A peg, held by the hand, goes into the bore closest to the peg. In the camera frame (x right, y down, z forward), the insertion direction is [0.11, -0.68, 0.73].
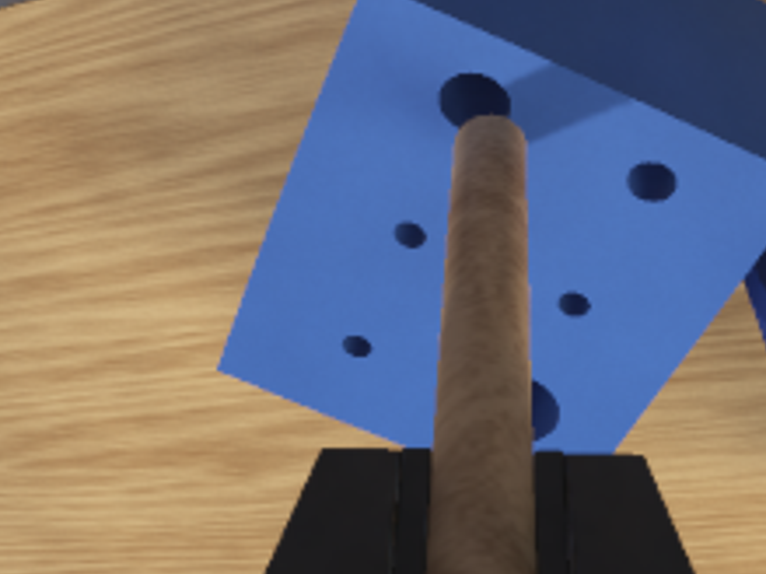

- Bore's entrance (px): (474, 103)
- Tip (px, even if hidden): (490, 144)
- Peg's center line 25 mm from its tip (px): (486, 269)
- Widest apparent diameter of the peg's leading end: 62 px
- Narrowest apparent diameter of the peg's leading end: 55 px
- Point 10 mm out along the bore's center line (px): (456, 157)
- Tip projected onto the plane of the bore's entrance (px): (497, 122)
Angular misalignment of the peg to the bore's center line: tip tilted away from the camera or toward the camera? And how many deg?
11 degrees away
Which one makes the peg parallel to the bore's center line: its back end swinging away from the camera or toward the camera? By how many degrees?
11 degrees away
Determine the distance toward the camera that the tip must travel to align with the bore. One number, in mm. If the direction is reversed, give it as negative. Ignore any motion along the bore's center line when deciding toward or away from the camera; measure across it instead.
+1.5
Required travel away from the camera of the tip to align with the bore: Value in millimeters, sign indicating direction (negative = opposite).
-1.5
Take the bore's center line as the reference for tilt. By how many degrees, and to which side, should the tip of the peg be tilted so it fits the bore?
7° to the right
